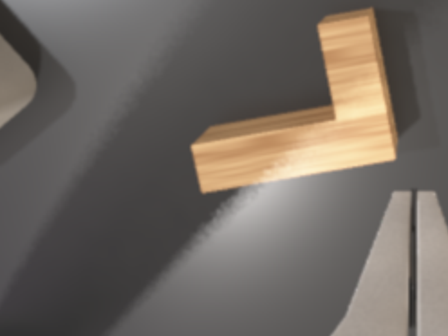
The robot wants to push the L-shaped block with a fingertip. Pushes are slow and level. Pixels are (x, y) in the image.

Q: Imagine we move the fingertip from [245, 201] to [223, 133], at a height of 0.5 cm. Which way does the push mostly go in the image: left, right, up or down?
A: up

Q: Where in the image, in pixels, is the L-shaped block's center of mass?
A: [317, 116]

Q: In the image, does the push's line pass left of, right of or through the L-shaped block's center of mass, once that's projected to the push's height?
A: Left of it

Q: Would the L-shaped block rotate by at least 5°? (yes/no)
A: yes
